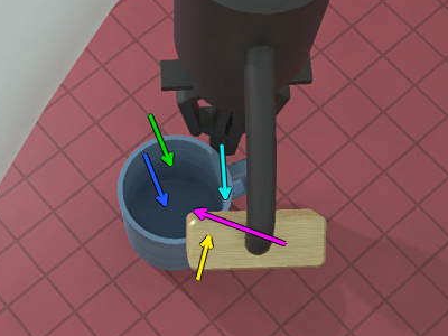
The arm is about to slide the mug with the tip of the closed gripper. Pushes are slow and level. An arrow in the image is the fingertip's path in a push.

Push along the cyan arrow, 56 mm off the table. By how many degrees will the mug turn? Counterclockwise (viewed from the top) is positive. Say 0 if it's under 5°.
-30
